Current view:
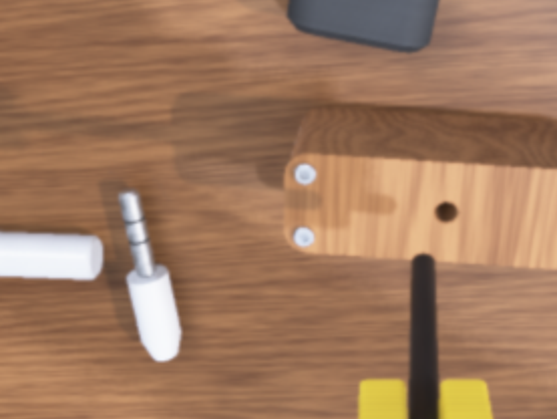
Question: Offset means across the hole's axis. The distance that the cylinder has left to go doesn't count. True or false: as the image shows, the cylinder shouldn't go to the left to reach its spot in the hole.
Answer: True
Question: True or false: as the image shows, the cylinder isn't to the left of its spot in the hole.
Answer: False
